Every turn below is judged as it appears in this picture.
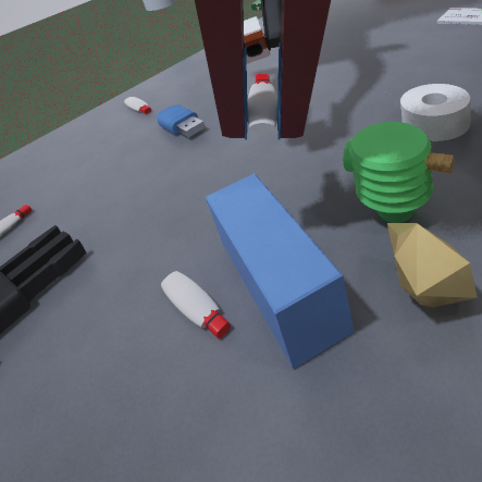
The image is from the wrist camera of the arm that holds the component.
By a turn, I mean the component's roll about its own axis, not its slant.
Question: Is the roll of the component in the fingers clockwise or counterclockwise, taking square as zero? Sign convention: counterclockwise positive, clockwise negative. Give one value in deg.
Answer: 0.0
